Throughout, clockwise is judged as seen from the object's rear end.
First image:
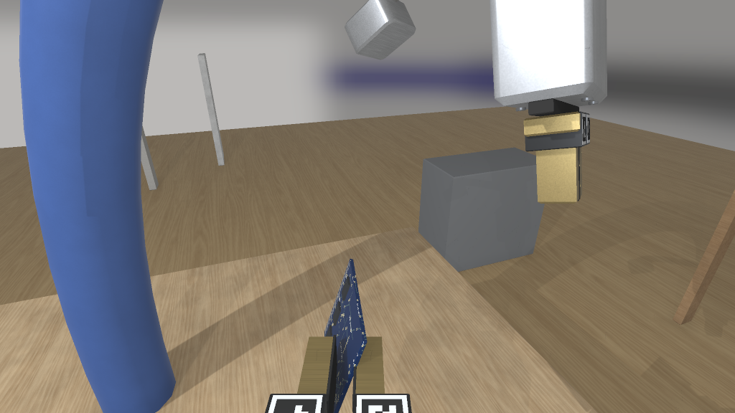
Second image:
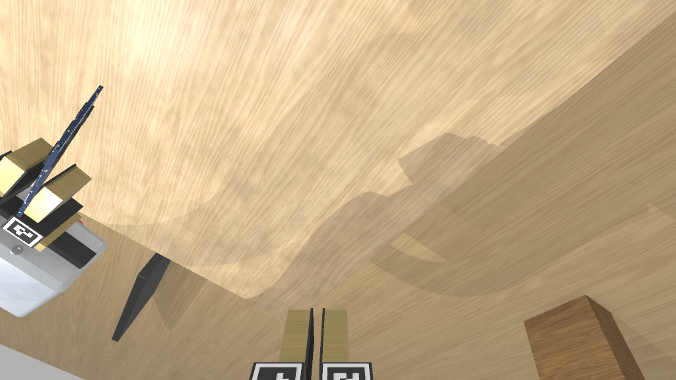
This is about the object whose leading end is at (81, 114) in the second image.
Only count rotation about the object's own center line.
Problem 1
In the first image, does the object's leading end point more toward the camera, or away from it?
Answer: away
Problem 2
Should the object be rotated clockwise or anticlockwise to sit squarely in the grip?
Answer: anticlockwise
